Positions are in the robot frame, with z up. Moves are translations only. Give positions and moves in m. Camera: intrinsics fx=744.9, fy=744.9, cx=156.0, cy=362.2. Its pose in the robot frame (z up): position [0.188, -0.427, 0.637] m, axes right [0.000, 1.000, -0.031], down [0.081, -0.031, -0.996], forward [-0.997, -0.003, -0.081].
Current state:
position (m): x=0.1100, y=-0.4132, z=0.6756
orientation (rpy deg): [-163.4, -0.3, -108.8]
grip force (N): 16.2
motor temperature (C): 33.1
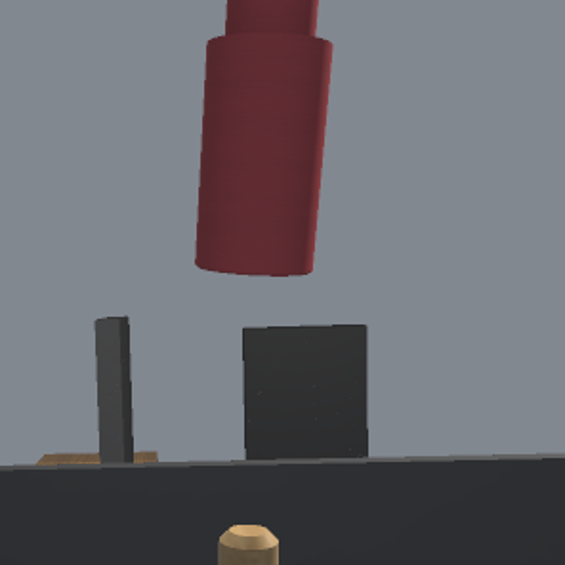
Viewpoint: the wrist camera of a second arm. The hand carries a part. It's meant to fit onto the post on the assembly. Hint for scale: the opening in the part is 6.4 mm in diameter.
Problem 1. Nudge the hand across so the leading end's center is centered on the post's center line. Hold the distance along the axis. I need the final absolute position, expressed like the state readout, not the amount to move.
x=0.1184, y=-0.4145, z=0.6756
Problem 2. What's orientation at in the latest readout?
[-163.4, -0.3, -108.8]
